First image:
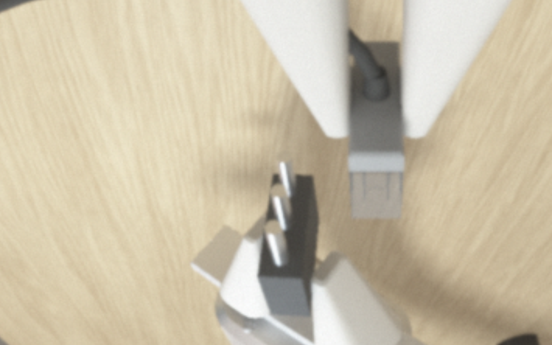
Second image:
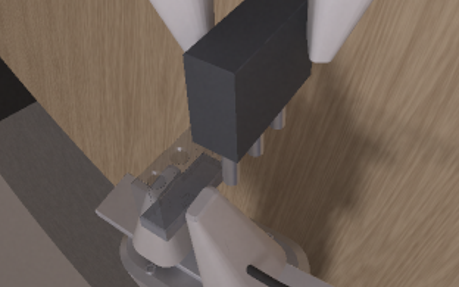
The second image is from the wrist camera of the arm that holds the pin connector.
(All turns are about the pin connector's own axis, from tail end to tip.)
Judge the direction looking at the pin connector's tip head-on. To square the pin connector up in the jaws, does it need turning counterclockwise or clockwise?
Clockwise
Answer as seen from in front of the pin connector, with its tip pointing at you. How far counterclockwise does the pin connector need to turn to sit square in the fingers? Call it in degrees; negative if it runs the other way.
-31
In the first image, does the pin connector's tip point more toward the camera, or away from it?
Toward
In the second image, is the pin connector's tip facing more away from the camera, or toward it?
Away
